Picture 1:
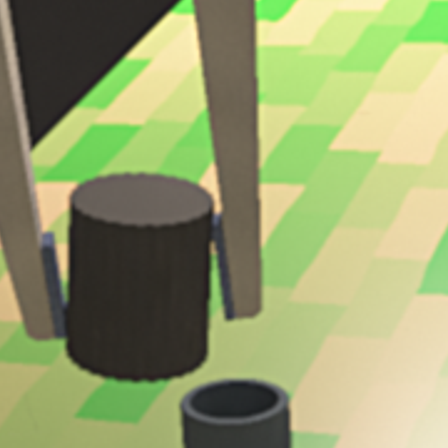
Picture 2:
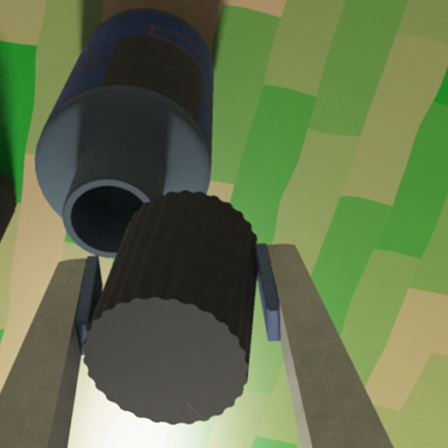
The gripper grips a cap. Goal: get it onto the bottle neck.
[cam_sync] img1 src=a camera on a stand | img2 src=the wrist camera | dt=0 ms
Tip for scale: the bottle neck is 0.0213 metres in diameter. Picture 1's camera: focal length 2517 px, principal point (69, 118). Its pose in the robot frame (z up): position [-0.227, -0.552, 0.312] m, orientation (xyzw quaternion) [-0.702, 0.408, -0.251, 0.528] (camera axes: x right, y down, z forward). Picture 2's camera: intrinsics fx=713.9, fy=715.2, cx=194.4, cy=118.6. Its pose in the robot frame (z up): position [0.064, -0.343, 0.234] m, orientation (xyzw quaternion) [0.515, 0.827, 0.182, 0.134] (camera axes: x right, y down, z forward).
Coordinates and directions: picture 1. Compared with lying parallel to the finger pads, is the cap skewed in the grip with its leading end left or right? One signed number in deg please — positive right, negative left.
-9
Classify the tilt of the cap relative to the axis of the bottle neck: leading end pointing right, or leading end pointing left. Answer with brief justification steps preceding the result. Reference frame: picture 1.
Leading end at (136, 352)
30 mm back along its center line: (141, 206)
If it were straight, that would be at (125, 206)
The difference has a component of 15.8 px right
At about 5.32 px/mm, that's 15.8 / 5.32 = 3.0 mm
Its rear end leans asin(3.0 / 30) = 6° that way, so its leading end points left
=> Left
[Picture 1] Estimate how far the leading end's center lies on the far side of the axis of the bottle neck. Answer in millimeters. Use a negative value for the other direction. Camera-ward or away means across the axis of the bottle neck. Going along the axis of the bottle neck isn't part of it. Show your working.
Picture 1: leading end at (136, 352), bottle neck at (234, 400)
Picture 2: leading end at (191, 248), bottle neck at (110, 220)
Let g be the gap along the axis, d the offset away from picture 1's camera, and s the offset to the right in picture 1
s ≈ -18.1 mm
In picture 1 it looks 10.1 mm out along the axis: 0.91 g + 0.42 d + 0.01 s = 10.1
In picture 2 it looks 1.8 mm out along the axis: 0.58 g + 0.76 d + 0.29 s = 1.8
Solving: g = 10.8 mm, d = 1.0 mm
=> 1.0
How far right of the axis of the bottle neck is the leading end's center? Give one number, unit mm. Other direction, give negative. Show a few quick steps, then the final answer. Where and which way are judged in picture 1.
Leading end at (136, 352), bottle neck at (234, 400)
Gap along the axis ≈ 10.8 mm
Pushed straight on, it lands at (140, 403)
Its miss has a component of 93.8 px left
Scale that way ≈ 5.19 px/mm
Offset = 93.8 / 5.19 = 18.1 mm
=> -18.1
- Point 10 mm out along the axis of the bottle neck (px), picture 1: (231, 352)
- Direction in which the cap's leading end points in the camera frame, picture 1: [-0.02, 0.94, 0.33]
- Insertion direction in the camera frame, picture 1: [0.08, 0.95, 0.32]
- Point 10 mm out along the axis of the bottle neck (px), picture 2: (103, 247)
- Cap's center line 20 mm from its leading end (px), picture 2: (175, 315)
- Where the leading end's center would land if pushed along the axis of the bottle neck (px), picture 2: (193, 218)
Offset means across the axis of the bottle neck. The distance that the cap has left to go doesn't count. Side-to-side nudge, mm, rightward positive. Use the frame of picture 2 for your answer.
-17.7 mm
